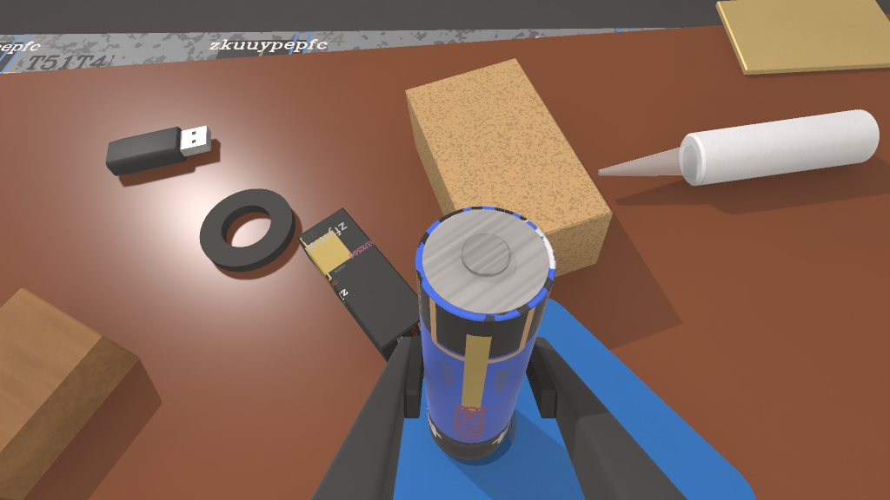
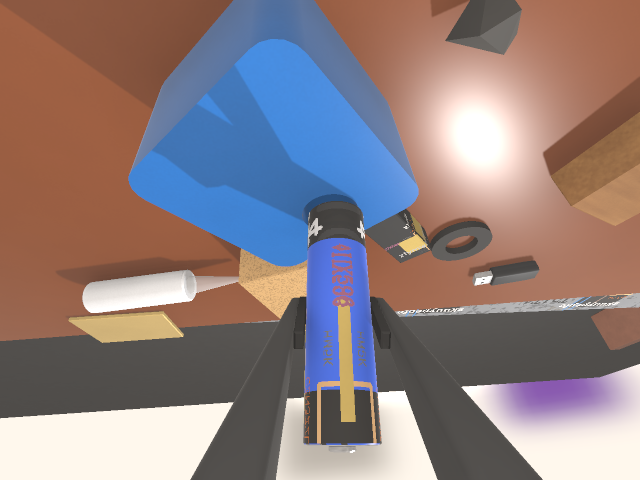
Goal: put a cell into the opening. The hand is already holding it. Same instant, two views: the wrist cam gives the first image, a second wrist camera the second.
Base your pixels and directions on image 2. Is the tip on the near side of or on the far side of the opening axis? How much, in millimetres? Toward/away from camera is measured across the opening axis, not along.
Far side, 0.5 mm
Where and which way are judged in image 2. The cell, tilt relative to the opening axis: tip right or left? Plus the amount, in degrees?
Right, 5°
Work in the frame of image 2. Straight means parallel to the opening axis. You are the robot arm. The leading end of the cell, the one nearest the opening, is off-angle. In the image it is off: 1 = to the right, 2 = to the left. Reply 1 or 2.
1
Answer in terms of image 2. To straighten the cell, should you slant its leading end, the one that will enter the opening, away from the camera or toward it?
away
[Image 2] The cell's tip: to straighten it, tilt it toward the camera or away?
Away, by 4°.
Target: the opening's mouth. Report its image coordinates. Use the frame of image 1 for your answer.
(475, 421)
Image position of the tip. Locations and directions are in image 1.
(468, 419)
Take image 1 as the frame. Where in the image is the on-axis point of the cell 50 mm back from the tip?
(479, 313)
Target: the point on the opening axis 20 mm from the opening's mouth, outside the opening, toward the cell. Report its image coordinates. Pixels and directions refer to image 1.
(472, 398)
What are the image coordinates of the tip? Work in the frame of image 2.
(335, 216)
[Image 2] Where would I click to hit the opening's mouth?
(330, 213)
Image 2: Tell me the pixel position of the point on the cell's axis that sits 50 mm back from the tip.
(340, 376)
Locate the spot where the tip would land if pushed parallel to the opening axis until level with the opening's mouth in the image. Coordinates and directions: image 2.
(335, 214)
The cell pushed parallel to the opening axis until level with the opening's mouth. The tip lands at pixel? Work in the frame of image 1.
(468, 420)
